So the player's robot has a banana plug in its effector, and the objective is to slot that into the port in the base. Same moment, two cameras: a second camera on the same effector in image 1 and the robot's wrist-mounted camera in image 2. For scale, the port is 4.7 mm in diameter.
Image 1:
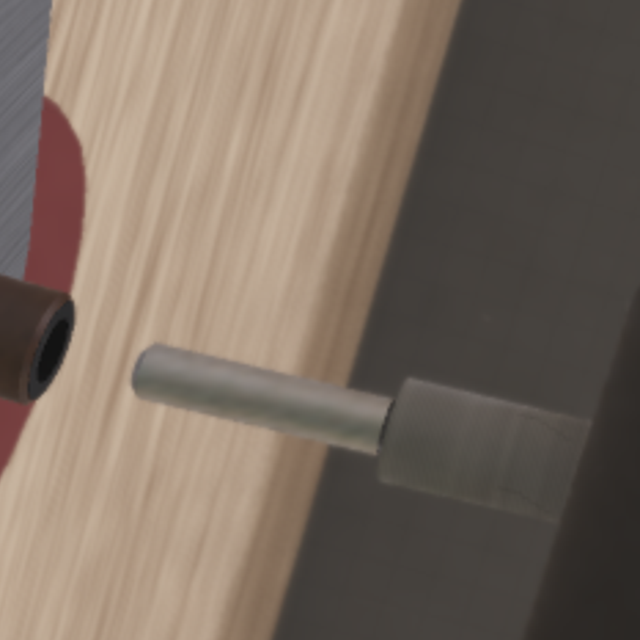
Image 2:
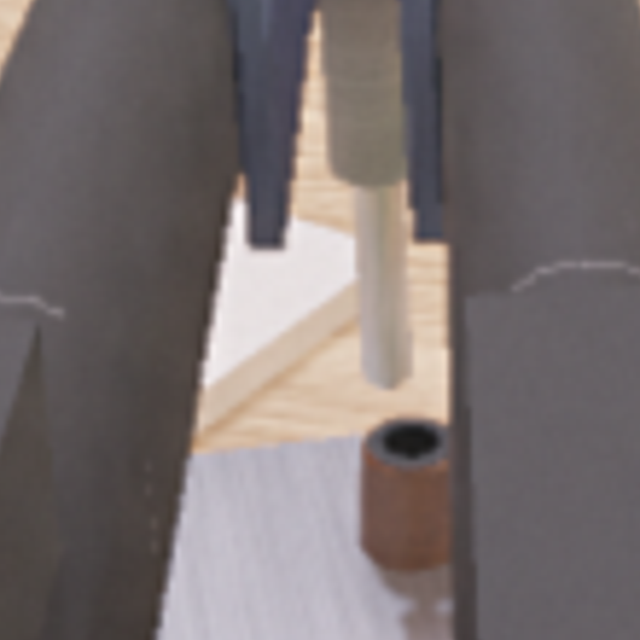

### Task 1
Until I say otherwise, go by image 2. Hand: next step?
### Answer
Swing the banana plug's tail end 3 deg right, pivoting on its tip. Shift the banana plug 1.8 mm right and 2.2 mm away from the camera. Then slide it straight in.
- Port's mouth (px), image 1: [52, 350]
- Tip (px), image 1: [139, 368]
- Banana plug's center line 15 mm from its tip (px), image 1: [352, 419]
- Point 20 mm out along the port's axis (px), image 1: [330, 428]
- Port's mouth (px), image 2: [411, 441]
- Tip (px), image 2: [388, 379]
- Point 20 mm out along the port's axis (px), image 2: [413, 205]
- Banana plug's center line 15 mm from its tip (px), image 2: [378, 201]
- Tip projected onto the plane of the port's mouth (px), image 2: [387, 458]
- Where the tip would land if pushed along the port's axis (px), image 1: [42, 341]

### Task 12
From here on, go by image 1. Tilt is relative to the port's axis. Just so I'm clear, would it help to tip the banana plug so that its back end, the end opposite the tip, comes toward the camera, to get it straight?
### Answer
No

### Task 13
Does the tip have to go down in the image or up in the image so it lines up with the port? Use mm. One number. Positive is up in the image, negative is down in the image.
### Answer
-0.4

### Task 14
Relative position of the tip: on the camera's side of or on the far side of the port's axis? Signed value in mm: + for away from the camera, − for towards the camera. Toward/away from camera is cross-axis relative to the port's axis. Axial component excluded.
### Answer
-2.8

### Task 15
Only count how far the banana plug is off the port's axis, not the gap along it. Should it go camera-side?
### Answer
No.
